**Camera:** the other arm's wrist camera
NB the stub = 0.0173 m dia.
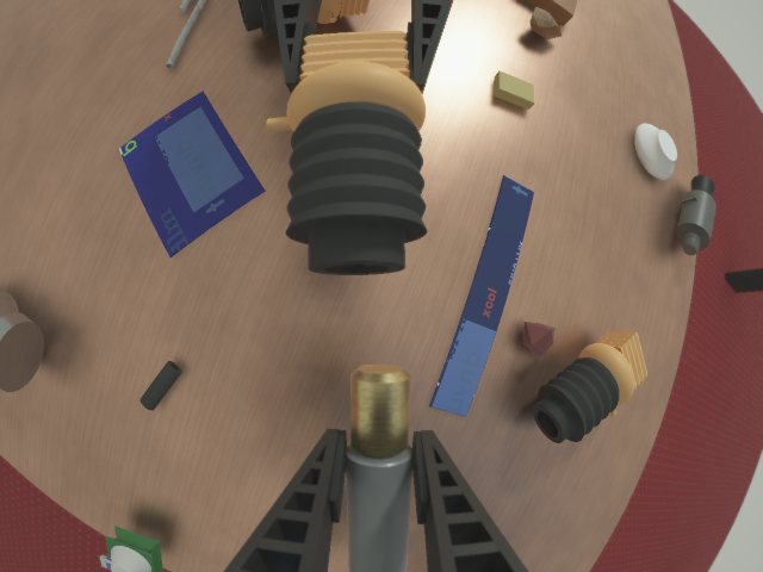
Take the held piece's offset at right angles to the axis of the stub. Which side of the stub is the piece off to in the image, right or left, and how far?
Left, 7.2 mm
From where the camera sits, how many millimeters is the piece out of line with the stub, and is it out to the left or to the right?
7.2 mm, to the left
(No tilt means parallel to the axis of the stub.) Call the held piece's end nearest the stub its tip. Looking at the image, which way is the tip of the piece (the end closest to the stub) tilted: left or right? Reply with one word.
right
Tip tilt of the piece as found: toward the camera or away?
As found, the tip is tilted 4.1° toward the camera.
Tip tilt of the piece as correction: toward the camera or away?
As correction, the tip should be tilted 4.1° away from the camera.
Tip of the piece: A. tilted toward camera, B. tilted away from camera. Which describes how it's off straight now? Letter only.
A
